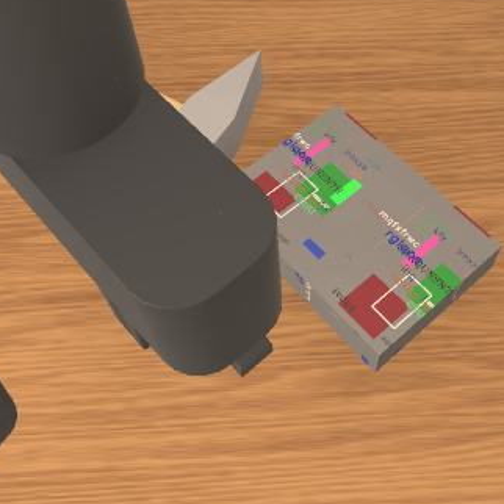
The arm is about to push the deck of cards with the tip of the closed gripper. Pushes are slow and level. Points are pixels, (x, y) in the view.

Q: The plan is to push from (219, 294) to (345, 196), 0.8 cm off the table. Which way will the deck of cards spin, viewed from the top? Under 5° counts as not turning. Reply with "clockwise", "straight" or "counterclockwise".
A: clockwise
